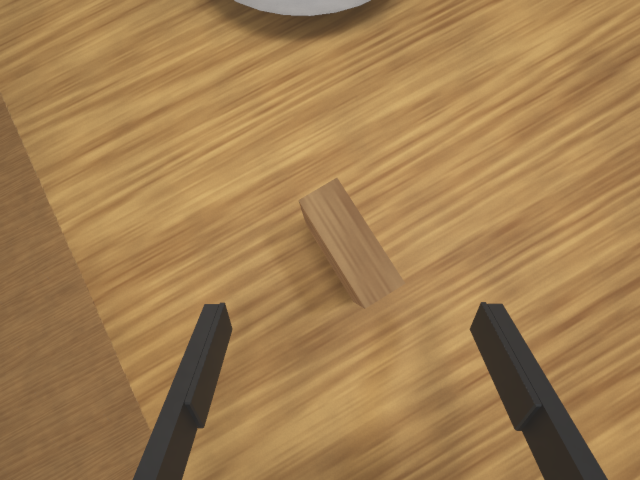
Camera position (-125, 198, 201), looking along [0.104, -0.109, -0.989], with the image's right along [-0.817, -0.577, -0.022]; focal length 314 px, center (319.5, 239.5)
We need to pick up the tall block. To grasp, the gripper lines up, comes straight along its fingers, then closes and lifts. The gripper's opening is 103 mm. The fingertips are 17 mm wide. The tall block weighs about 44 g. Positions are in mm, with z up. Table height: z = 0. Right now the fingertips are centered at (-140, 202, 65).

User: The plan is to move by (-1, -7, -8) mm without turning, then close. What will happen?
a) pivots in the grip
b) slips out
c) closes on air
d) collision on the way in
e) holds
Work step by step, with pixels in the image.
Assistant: Open fingertips: (246, 301) and (476, 301)
Their height above the table: 57 mm
Way in: clear.
The fingers overlap it by 5 mm from their tips.
They meet a corner or a slope.
That's too steep for friction to hold.
Answer: b

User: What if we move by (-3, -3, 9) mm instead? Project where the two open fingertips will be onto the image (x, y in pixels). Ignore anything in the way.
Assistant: (233, 317) and (496, 317)

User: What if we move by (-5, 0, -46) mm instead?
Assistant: (261, 313) and (444, 313)

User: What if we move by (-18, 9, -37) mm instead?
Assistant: (266, 343) and (462, 343)

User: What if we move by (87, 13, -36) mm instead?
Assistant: (113, 237) and (296, 236)

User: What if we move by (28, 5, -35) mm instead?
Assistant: (201, 287) and (392, 286)

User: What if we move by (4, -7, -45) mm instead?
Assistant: (255, 294) and (437, 293)
